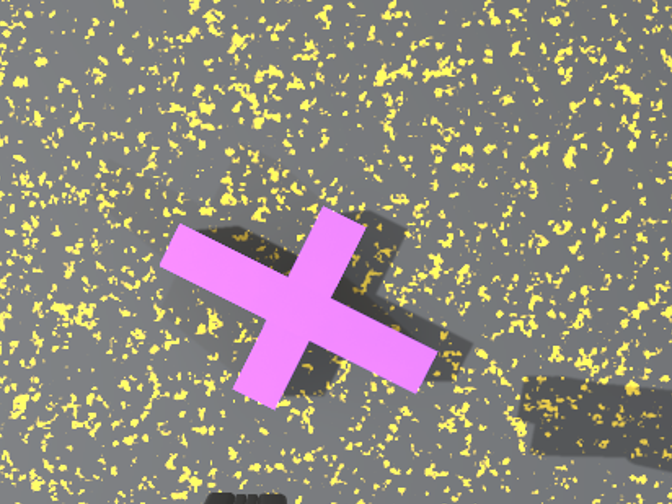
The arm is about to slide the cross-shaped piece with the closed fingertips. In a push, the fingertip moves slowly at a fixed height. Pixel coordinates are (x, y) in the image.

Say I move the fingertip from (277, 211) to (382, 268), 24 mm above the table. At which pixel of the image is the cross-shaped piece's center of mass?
(298, 307)

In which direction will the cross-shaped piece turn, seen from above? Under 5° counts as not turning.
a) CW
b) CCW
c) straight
a
